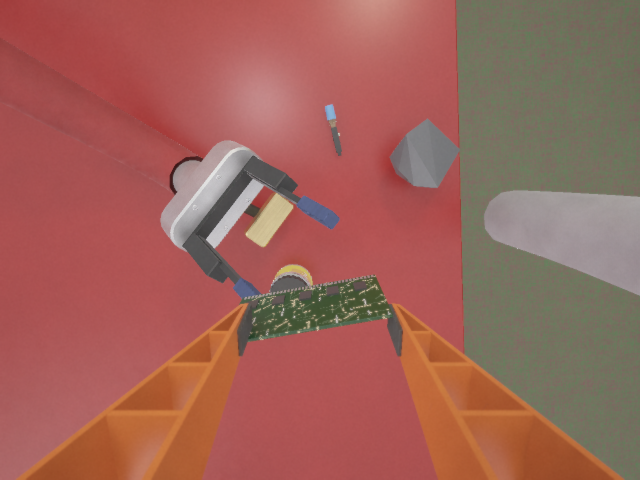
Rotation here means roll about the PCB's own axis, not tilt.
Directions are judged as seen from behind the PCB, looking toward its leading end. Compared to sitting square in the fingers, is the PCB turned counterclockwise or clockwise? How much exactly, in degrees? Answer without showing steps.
Counterclockwise, 10.6°
